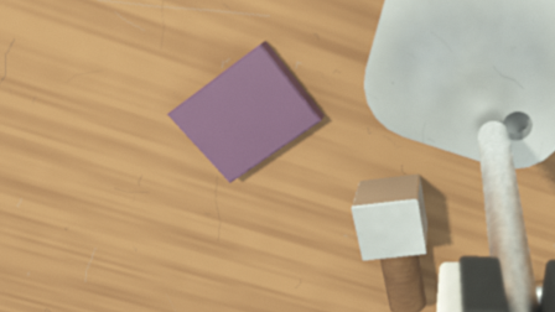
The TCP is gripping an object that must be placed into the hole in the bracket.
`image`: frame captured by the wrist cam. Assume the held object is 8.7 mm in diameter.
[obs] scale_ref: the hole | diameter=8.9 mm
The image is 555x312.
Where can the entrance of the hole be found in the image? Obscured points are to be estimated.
(517, 126)
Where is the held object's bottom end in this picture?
(493, 134)
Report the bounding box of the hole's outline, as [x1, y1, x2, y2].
[502, 111, 532, 140]
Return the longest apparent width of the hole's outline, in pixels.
31
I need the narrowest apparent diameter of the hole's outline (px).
28
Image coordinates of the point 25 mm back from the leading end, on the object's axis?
(500, 184)
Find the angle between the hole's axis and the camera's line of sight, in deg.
20
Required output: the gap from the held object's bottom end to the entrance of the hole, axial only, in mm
4.8
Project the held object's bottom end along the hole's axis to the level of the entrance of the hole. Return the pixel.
(491, 129)
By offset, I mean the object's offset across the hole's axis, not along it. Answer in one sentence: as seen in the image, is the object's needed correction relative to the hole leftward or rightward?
Its needed correction is rightward.
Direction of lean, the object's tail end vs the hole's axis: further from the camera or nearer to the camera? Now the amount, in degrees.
10 deg further
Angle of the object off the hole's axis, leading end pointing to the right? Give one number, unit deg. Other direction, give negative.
3
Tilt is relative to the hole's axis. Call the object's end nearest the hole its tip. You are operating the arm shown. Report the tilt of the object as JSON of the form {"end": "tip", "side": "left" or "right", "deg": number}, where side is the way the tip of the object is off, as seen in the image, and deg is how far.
{"end": "tip", "side": "right", "deg": 3}
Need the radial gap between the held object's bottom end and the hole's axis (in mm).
7.5
